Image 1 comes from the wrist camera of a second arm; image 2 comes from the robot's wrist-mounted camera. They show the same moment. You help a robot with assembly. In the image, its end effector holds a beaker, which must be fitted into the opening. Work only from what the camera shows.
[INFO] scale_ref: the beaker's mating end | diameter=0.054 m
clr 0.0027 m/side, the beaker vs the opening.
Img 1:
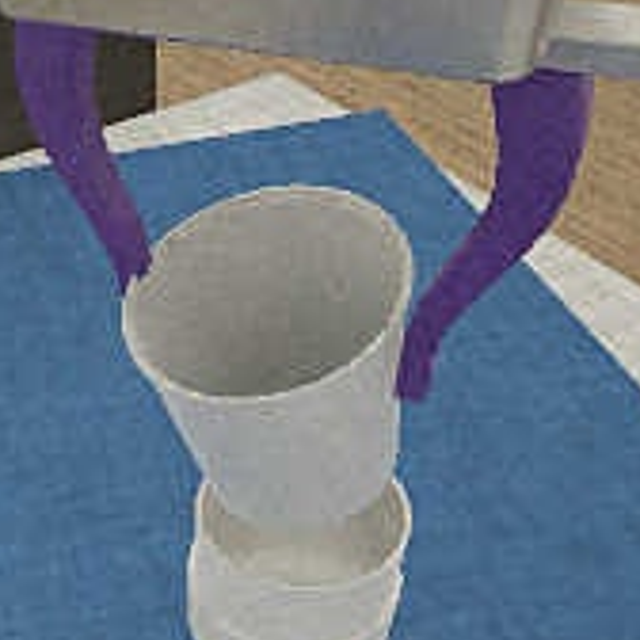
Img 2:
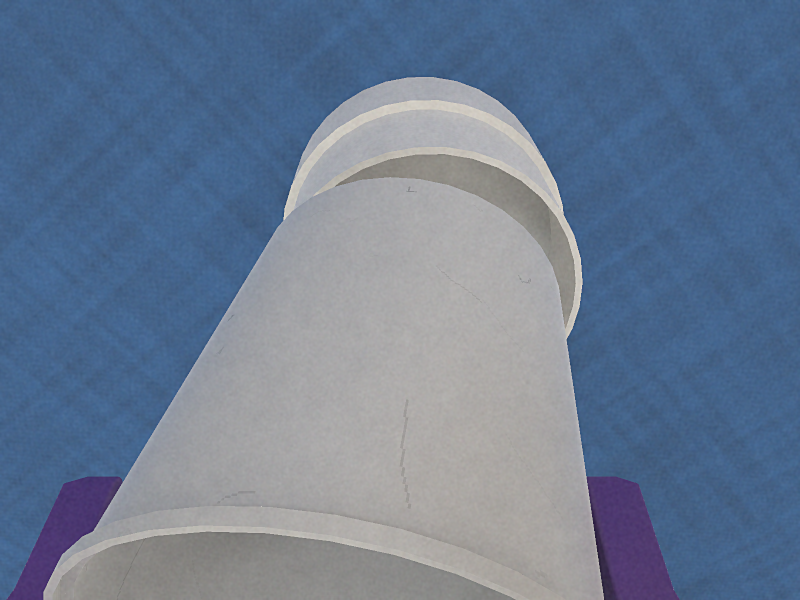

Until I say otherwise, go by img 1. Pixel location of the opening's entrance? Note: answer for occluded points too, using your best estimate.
[302, 507]
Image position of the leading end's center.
[299, 452]
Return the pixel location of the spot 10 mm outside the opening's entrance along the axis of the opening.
[305, 484]
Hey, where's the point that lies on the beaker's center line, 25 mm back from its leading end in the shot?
[286, 397]
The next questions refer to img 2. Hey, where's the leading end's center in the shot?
[407, 304]
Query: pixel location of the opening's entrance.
[428, 296]
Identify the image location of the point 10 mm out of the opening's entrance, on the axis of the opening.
[431, 320]
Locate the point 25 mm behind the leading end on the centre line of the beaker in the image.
[385, 412]
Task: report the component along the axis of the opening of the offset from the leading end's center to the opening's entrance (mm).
15.1
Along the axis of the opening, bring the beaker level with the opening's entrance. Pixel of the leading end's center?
[406, 267]
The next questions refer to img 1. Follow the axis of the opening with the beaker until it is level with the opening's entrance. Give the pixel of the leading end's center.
[294, 489]
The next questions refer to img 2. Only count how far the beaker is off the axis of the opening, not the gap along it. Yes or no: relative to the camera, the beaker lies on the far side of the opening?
No
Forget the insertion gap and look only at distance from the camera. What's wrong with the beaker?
Too close to the camera.
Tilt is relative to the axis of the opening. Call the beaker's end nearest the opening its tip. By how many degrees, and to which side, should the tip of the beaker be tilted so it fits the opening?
10° to the left
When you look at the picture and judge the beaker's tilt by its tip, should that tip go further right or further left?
The tip should go further left.
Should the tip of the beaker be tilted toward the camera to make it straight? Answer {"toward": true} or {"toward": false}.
{"toward": false}
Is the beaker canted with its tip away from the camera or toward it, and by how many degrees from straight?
Tip toward the camera, 13°
